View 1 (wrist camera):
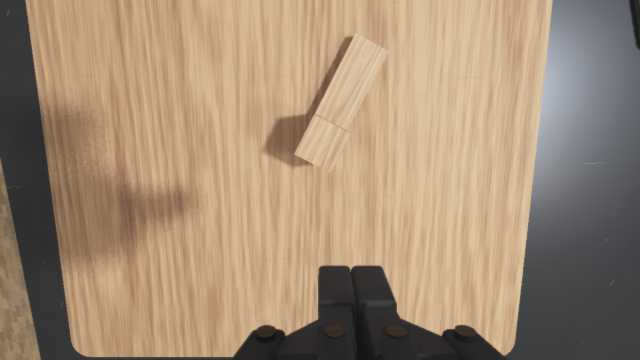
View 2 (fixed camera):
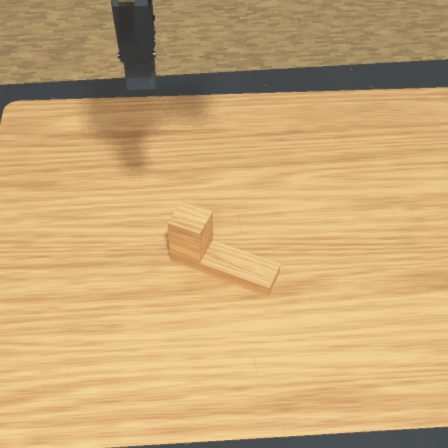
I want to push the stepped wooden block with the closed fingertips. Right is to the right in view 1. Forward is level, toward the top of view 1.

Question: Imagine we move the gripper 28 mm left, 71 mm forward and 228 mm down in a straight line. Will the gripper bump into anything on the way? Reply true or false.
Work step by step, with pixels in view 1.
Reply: Path of the gripper's tip: (350, 296) to (299, 95)
Height above the table: 231 mm to 4 mm
After 181 mm, a finger hits the stepped wooden block at (306, 131).
Answer: true
